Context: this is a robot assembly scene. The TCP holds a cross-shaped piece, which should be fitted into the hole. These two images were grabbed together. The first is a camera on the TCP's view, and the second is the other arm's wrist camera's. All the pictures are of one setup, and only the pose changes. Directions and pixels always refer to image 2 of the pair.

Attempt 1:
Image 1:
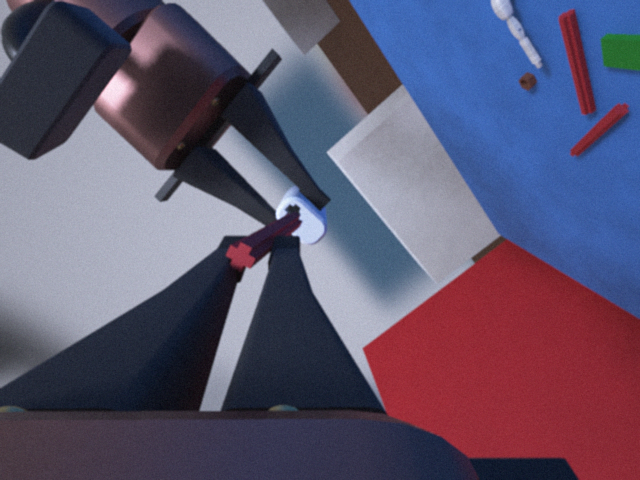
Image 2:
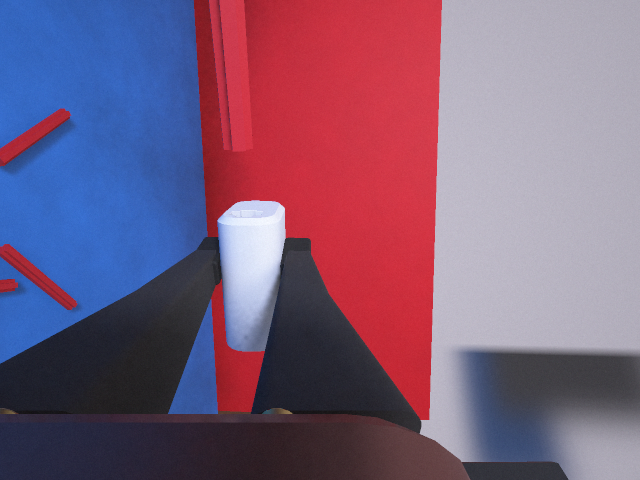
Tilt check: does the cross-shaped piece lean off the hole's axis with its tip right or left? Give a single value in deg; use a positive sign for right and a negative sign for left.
1.4

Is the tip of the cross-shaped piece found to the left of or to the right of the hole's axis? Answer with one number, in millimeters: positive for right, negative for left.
-1

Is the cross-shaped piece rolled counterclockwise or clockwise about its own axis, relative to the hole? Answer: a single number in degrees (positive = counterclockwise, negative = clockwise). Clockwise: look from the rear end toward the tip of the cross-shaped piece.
16.2

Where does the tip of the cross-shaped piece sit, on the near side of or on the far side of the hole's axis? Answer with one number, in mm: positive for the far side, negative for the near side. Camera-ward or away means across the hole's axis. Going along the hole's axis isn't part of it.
1

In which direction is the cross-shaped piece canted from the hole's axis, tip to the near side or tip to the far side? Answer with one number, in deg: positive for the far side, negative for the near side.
10.1
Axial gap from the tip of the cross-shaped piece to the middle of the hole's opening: 21 mm

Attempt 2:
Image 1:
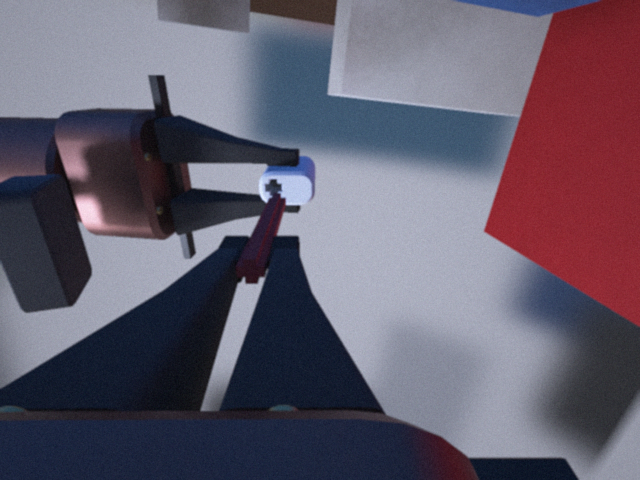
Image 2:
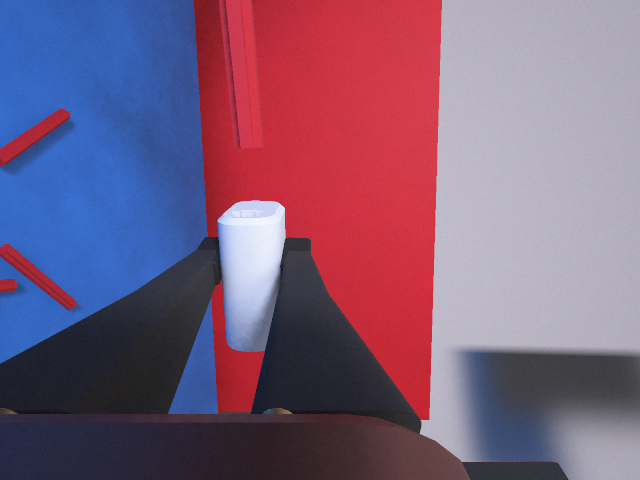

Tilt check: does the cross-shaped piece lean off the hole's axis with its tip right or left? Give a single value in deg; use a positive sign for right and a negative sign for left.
2.8

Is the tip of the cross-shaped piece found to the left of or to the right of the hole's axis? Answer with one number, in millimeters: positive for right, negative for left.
2

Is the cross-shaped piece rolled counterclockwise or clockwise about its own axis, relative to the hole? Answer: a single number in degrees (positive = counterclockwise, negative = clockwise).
0.0

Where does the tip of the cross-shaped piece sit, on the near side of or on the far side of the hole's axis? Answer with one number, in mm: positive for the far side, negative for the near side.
4

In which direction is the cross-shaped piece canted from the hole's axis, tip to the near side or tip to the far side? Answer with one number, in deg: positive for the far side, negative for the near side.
-0.8
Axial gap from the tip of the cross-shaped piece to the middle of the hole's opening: 21 mm

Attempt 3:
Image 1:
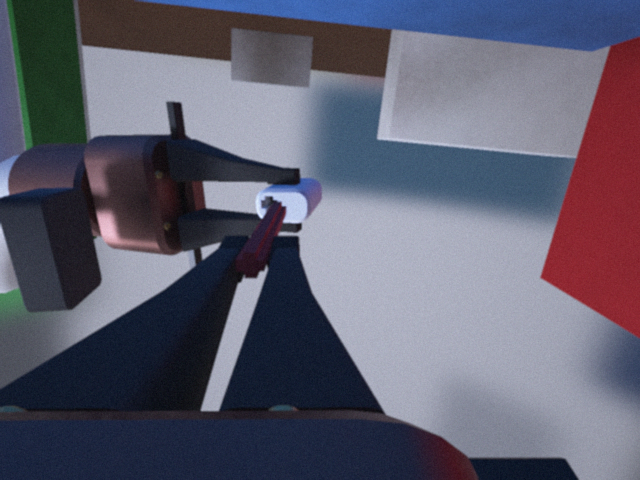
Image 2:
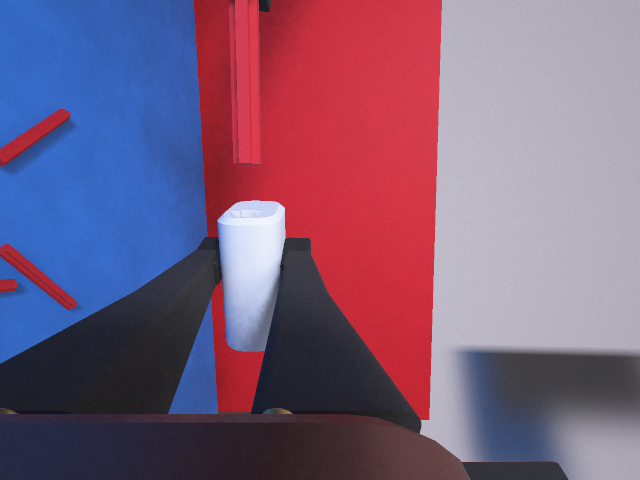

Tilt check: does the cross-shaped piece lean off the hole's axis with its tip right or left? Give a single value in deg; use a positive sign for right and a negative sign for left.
-1.5

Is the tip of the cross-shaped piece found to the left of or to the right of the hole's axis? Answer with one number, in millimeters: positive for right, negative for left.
1

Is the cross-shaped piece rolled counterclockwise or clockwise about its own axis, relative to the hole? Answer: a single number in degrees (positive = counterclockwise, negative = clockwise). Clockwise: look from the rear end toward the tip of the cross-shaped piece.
-0.9

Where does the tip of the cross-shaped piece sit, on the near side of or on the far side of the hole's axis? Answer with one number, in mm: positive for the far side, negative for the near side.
10

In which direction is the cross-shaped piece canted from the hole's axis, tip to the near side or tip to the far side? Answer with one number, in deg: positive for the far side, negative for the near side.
-9.2
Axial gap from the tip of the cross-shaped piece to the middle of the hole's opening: 15 mm

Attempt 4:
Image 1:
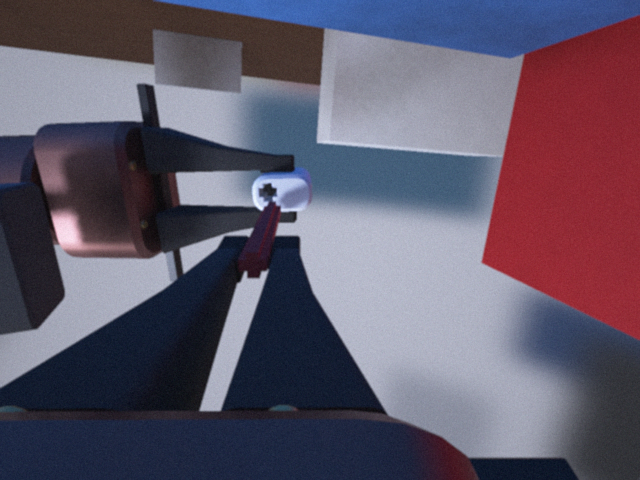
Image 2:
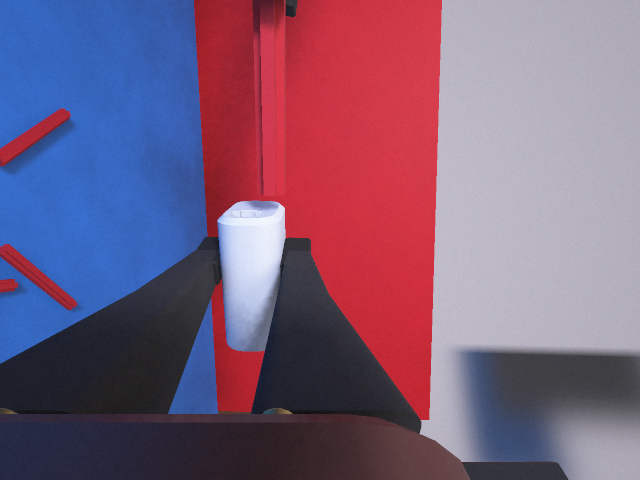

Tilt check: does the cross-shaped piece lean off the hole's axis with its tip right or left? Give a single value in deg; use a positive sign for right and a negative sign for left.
-0.8

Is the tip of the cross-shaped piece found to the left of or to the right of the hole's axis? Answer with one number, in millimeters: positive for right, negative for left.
9

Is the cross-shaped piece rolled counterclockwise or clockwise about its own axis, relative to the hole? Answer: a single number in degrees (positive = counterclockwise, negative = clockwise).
-1.6

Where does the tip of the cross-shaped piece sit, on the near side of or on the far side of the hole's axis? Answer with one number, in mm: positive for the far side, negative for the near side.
1

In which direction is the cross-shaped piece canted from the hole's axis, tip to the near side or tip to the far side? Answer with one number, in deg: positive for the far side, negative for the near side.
-0.8
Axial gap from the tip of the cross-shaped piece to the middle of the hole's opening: 6 mm

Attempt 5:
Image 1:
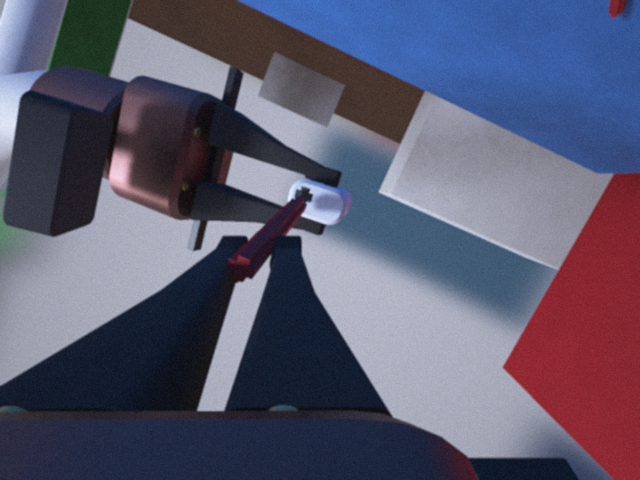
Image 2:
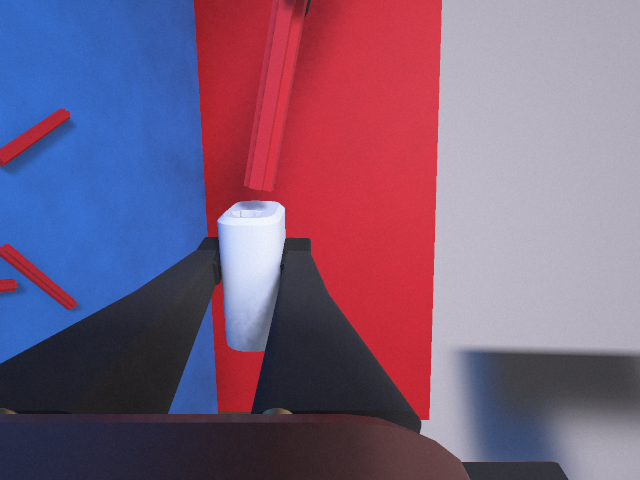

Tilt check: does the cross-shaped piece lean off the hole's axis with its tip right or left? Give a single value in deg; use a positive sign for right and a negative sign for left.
-11.6

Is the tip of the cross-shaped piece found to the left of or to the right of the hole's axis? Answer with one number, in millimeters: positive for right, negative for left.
4

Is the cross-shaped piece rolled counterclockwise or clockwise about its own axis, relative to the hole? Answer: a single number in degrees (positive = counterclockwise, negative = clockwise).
-5.4

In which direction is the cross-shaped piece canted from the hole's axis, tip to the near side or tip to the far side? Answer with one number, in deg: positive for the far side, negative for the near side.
-0.4
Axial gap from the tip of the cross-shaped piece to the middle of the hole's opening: 8 mm
